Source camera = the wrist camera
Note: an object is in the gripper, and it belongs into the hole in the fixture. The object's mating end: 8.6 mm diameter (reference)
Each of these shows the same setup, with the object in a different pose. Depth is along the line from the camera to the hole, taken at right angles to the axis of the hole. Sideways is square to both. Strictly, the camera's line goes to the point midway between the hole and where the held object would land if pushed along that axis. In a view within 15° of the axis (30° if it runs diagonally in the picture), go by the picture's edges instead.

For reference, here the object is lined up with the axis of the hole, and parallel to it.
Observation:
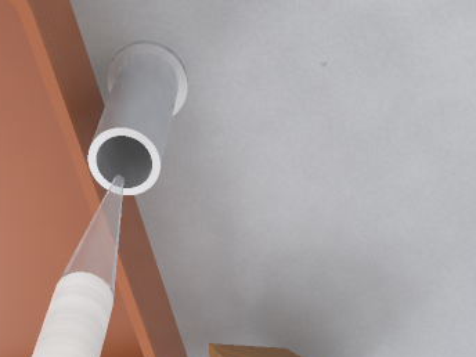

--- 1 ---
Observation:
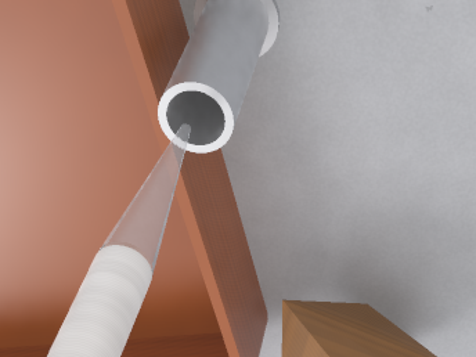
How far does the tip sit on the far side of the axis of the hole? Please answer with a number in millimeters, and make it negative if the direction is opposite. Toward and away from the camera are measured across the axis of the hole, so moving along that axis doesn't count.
+1.1
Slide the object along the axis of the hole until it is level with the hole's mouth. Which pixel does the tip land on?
(188, 121)

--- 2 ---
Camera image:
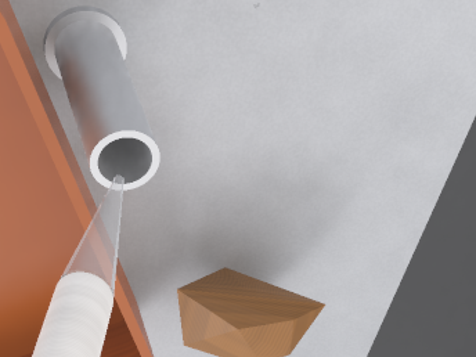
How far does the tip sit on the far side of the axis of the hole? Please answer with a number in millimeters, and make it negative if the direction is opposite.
-3.5
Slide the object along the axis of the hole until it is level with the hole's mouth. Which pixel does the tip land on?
(109, 150)

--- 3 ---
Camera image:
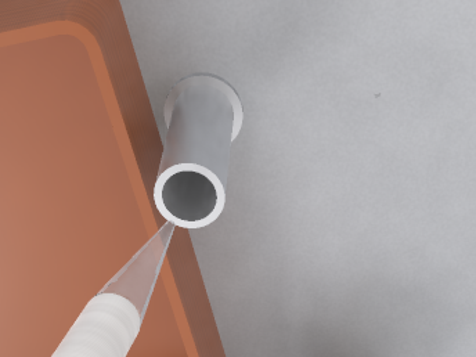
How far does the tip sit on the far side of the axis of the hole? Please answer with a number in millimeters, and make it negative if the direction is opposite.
+2.9
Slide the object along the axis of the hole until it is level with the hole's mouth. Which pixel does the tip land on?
(174, 207)

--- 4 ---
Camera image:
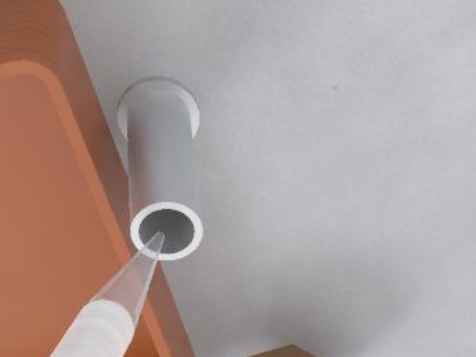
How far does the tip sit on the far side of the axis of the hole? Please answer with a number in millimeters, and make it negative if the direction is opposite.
+0.6
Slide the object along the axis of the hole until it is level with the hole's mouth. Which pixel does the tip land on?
(160, 234)
